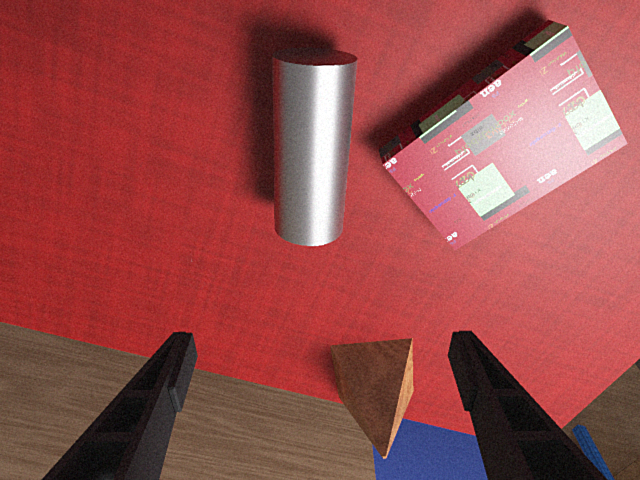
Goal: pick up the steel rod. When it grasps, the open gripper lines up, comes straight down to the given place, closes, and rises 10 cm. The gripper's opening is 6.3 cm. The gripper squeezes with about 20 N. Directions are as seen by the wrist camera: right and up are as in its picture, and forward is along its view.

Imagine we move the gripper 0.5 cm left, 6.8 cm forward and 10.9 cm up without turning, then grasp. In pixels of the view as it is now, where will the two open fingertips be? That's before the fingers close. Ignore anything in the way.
(230, 32) and (388, 31)

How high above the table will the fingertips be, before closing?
2.1 cm

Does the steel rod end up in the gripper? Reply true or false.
false
